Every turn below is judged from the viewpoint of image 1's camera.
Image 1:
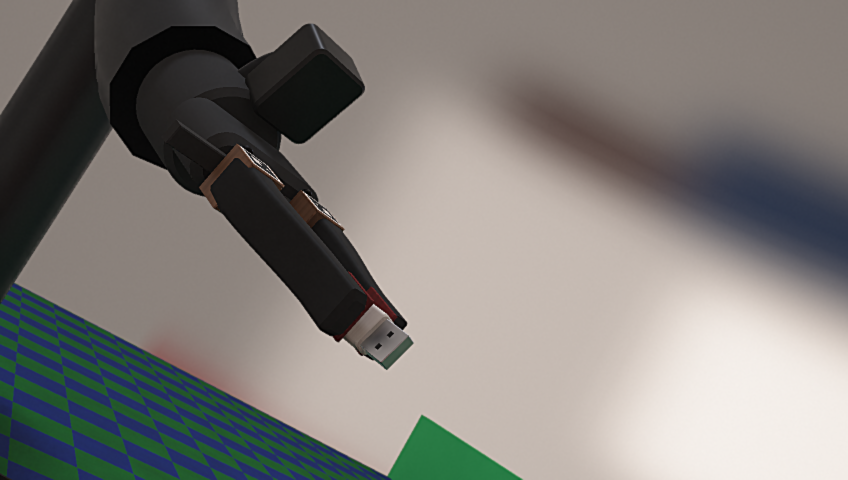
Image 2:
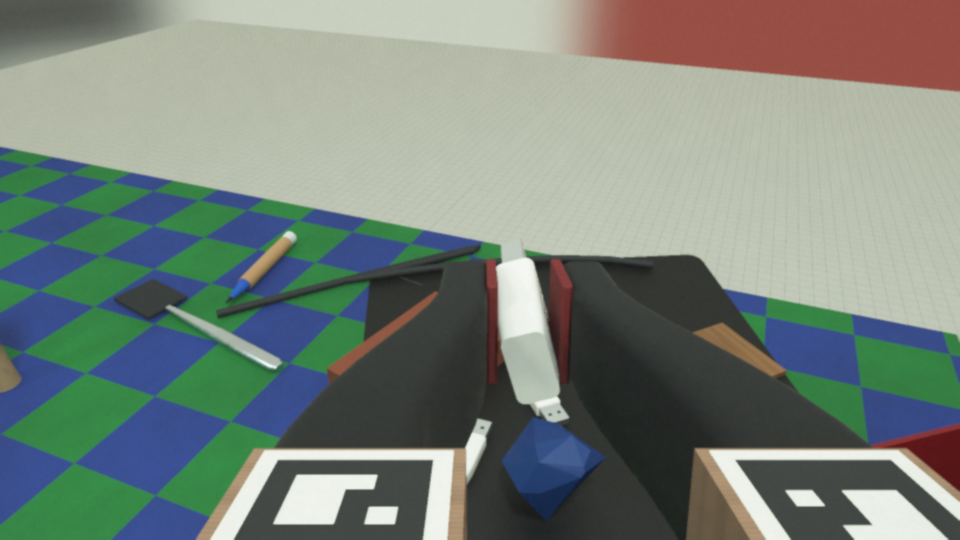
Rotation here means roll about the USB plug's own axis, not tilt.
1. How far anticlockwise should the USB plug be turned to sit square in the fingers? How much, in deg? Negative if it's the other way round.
16
